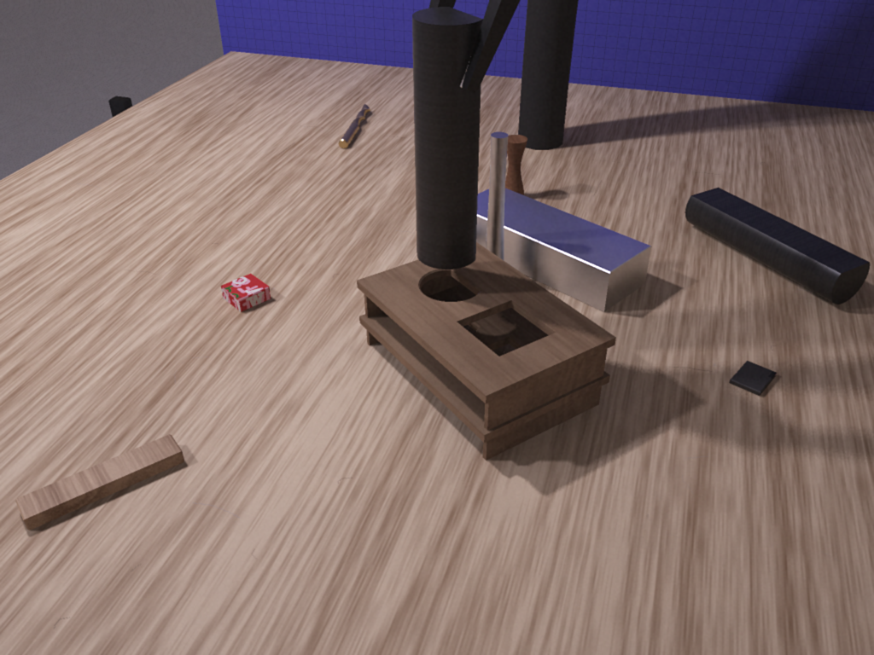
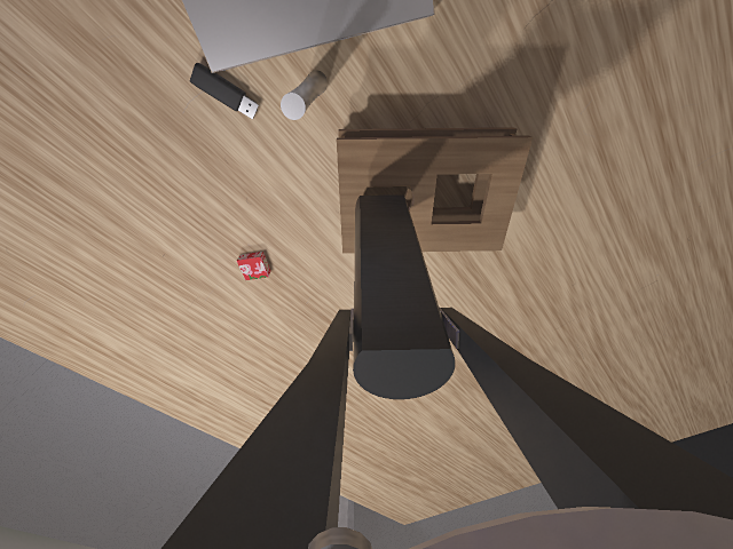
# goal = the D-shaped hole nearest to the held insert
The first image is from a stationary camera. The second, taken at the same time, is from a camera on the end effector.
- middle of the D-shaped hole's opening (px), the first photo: (450, 284)
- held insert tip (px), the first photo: (447, 253)
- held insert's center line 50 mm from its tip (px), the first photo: (447, 178)
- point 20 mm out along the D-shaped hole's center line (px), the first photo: (450, 256)
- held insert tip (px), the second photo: (381, 209)
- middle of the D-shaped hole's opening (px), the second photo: (387, 201)
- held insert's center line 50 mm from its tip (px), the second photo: (386, 244)
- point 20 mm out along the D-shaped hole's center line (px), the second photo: (390, 212)
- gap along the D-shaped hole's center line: 18 mm
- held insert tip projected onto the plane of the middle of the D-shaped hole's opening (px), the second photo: (379, 199)
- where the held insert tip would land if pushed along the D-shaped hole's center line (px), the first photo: (447, 279)

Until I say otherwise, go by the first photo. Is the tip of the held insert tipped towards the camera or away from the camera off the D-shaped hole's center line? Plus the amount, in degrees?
0°

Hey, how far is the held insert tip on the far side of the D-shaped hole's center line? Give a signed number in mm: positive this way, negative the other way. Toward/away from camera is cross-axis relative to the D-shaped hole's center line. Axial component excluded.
+6

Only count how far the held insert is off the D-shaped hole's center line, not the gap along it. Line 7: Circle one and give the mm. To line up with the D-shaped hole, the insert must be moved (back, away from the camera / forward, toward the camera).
Forward, toward the camera, 6 mm

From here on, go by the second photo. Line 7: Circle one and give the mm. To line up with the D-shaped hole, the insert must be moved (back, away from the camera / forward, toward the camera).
Back, away from the camera, 3 mm

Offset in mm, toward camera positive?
3 mm
